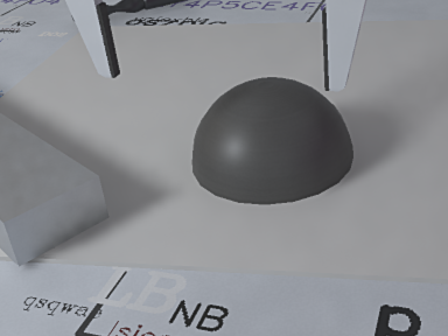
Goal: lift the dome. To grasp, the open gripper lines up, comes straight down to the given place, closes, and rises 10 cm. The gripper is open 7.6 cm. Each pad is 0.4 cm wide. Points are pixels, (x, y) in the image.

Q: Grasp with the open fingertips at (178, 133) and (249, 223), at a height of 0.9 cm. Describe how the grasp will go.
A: A finger catches its edge, and pushes it aside.
